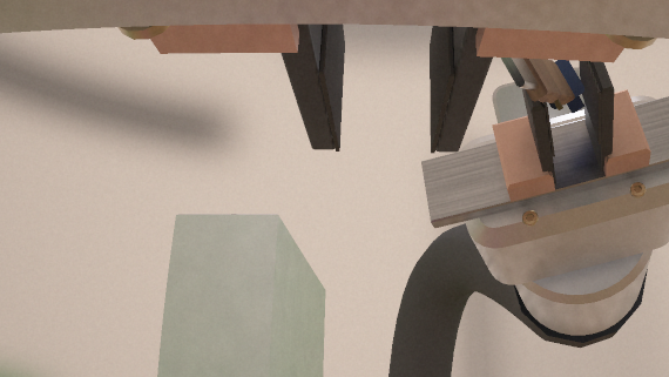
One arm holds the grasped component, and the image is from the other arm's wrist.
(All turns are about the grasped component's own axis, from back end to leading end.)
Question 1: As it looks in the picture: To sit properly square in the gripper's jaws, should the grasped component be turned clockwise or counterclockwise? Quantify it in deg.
clockwise, 14.9°

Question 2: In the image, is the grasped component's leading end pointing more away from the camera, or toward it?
toward

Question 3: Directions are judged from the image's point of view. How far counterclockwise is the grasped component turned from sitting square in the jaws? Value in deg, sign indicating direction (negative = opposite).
14.9
